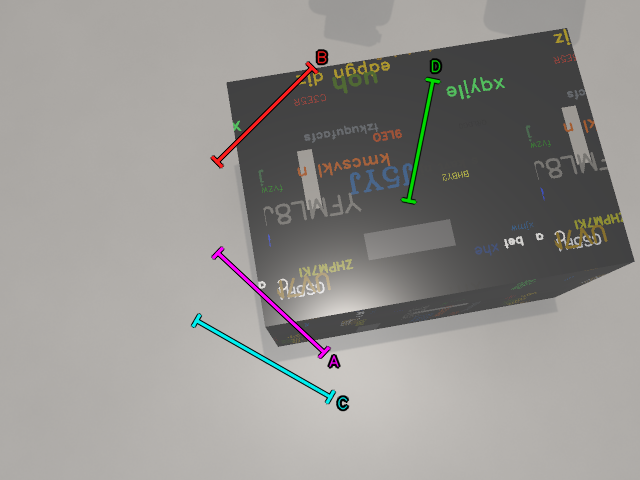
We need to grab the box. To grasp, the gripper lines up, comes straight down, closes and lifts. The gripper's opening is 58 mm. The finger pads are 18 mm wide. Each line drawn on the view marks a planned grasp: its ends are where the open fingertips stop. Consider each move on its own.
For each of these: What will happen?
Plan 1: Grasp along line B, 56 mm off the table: It slips out as the fingers close.
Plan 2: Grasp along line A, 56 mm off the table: It slips out as the fingers close.
